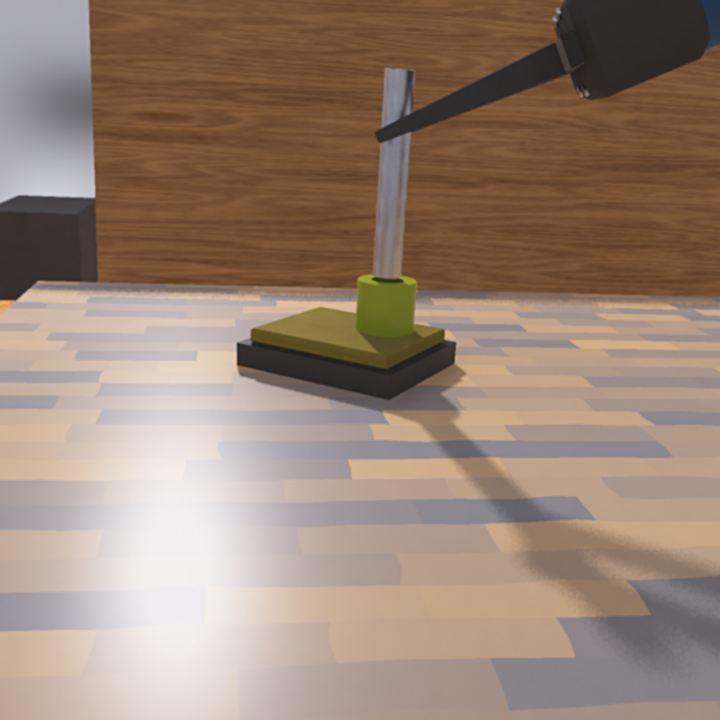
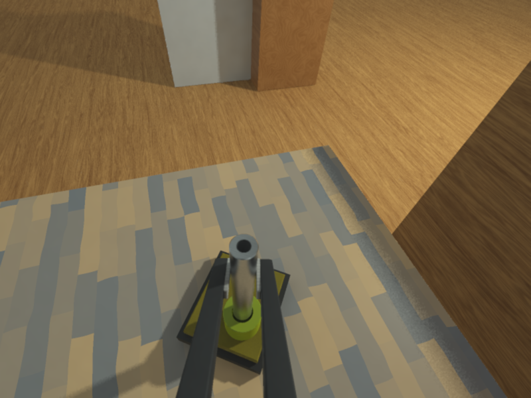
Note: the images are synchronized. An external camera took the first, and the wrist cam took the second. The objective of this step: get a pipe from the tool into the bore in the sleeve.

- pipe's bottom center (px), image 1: (386, 275)
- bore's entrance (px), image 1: (387, 279)
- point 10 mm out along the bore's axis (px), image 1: (388, 259)
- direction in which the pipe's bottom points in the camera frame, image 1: [-0.06, 0.96, 0.28]
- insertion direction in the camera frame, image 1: [-0.05, 0.96, 0.28]
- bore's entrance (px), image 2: (242, 311)
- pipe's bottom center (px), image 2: (242, 310)
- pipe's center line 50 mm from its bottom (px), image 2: (243, 284)
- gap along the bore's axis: 2.0 mm
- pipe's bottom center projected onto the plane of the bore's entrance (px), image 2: (242, 311)
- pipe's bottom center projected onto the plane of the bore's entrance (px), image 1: (386, 279)
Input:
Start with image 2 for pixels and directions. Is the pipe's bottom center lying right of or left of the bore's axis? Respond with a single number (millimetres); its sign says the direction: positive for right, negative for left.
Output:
0.0
